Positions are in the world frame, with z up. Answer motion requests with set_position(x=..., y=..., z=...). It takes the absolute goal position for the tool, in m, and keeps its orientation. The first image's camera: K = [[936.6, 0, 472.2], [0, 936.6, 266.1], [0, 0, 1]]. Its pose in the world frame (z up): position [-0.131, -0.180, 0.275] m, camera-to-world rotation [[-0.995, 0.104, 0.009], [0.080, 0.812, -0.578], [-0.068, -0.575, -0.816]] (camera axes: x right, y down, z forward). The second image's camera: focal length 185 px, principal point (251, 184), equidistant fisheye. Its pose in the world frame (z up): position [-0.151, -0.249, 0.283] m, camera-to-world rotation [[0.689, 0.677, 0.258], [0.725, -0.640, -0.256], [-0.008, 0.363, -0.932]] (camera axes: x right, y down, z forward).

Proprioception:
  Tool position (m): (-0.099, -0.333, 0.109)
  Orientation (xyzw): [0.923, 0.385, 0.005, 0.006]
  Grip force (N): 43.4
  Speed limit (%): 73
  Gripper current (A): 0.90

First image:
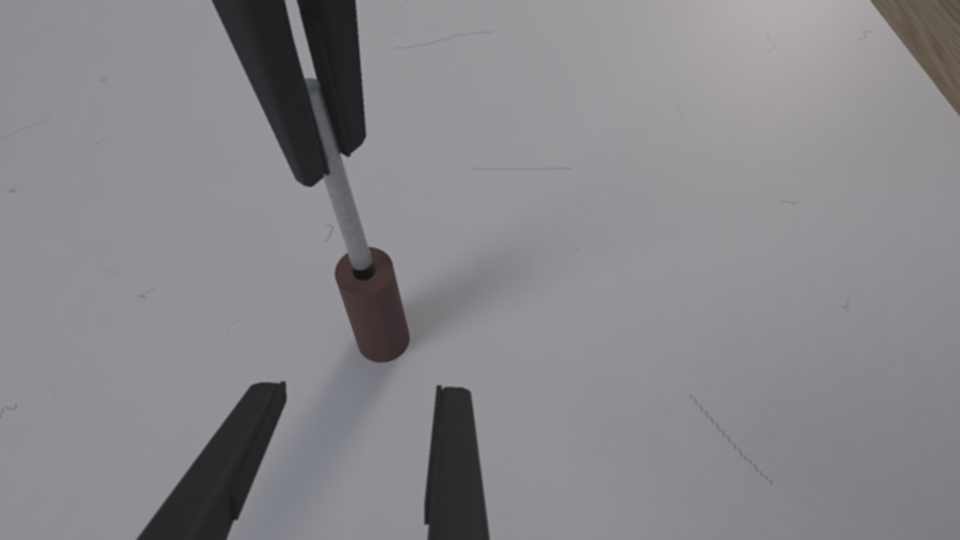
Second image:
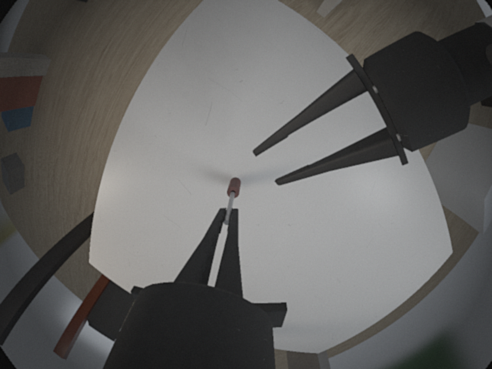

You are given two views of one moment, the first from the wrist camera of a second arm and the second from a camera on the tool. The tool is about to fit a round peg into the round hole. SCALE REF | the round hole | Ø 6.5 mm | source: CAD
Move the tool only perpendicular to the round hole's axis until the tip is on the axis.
set_position(x=-0.099, y=-0.333, z=0.109)
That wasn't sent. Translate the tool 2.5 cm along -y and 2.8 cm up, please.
set_position(x=-0.099, y=-0.358, z=0.137)
